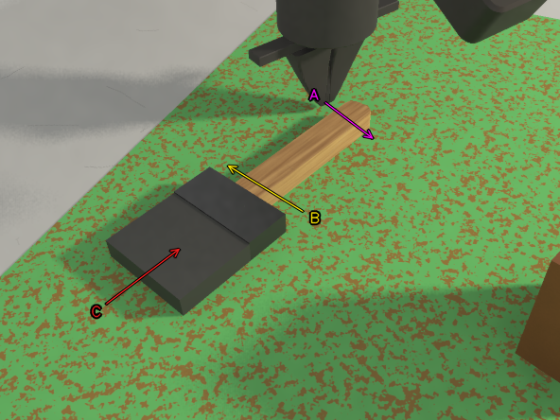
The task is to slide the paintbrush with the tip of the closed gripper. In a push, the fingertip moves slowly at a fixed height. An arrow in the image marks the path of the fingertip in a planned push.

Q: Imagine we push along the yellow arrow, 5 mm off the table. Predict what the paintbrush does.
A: It slides, and turns counterclockwise by about 30° (seen from above).

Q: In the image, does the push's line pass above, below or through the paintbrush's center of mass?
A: Above it

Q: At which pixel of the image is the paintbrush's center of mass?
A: (239, 203)

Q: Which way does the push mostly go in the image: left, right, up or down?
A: left

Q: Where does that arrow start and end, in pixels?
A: From (302, 211) to (228, 165)
